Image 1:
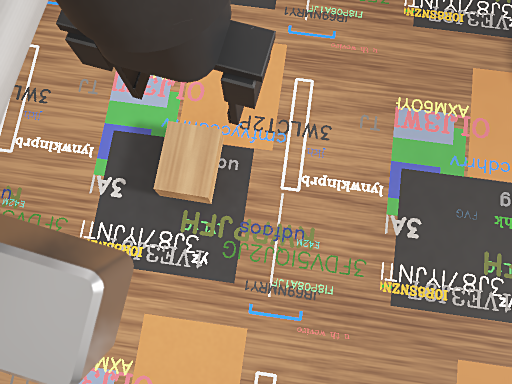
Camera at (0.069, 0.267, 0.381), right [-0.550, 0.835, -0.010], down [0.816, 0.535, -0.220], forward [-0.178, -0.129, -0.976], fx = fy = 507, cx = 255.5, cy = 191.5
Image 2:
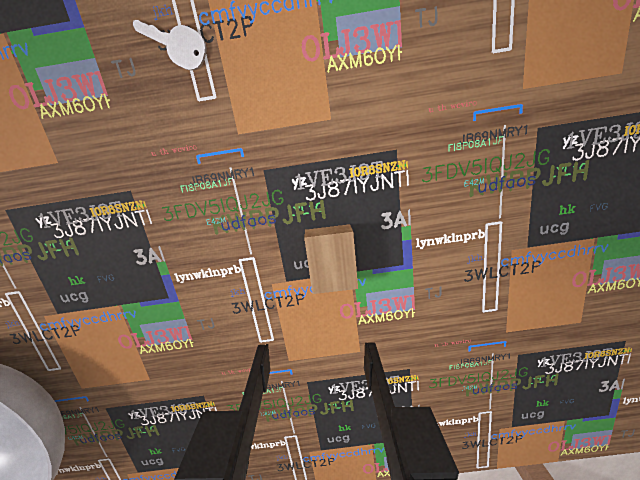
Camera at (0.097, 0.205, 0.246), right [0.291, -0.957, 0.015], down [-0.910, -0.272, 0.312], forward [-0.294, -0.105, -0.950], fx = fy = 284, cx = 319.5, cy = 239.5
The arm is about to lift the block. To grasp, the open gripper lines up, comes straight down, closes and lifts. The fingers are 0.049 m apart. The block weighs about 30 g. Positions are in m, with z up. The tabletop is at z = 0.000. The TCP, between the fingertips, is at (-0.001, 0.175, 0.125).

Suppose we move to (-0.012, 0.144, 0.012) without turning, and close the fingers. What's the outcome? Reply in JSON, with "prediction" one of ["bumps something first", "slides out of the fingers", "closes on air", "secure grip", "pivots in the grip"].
{"prediction": "bumps something first"}

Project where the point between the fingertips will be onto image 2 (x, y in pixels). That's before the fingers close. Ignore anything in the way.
(344, 285)
